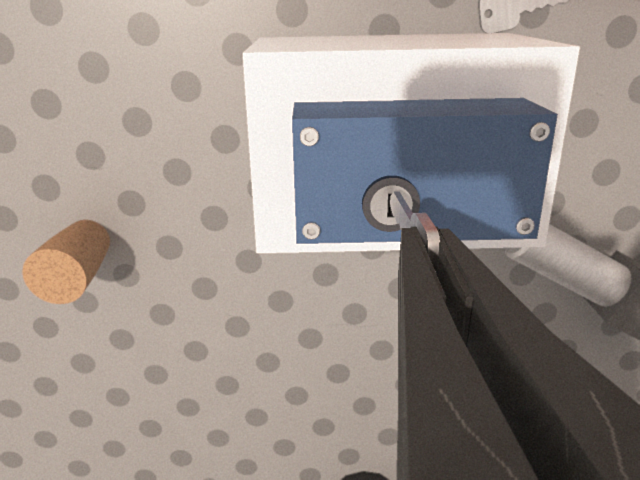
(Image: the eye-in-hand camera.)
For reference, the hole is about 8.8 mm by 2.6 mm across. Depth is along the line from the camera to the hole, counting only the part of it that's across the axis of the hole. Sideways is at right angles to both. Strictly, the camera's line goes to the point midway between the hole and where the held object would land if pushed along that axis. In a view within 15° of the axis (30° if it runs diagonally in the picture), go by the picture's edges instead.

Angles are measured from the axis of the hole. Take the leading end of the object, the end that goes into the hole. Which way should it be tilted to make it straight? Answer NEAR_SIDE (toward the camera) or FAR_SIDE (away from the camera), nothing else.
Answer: FAR_SIDE
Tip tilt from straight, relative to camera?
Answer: 4.6° toward the camera.
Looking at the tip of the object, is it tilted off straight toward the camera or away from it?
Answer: Toward
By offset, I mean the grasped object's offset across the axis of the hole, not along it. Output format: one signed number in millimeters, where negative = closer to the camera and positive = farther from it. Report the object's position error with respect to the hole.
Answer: -3
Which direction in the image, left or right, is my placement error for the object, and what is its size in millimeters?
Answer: Right, 1 mm
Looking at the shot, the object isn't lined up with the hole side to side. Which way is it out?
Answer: Right
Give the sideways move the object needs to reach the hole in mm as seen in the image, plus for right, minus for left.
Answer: -1 mm
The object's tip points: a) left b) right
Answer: a
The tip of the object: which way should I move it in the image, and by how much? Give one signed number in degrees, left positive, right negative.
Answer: -3.1°
